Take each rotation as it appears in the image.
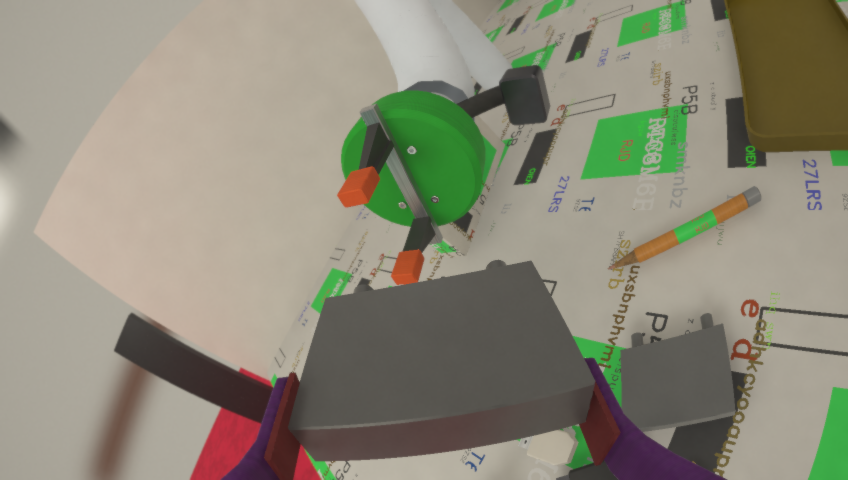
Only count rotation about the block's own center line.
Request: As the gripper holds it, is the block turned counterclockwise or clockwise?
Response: counterclockwise
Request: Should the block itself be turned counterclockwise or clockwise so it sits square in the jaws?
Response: clockwise
